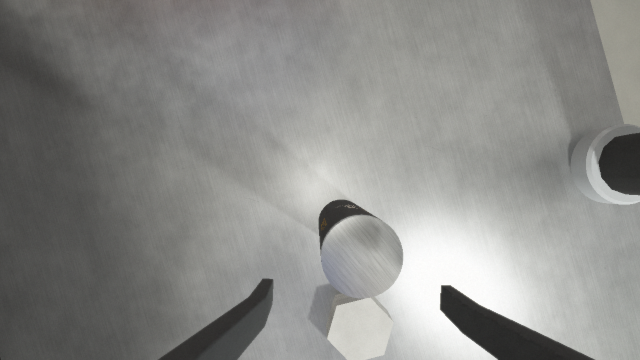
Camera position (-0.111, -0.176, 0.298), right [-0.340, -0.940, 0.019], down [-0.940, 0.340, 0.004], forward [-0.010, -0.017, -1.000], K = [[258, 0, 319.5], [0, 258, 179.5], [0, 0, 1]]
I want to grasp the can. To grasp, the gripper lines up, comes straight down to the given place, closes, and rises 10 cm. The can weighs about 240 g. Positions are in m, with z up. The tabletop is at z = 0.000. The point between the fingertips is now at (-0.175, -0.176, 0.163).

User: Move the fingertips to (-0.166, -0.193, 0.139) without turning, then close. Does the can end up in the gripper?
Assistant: No.

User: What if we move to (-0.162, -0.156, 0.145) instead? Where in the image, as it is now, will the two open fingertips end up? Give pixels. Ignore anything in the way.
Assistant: (238, 269) and (386, 275)

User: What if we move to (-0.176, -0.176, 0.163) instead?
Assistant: (273, 292) and (440, 298)

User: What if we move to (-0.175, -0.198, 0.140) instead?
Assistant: (311, 263) and (453, 268)

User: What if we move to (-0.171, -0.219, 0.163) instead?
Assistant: (346, 255) and (511, 261)

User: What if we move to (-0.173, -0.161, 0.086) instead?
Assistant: (269, 254) and (376, 258)

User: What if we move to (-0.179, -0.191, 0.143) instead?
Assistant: (303, 274) and (448, 279)
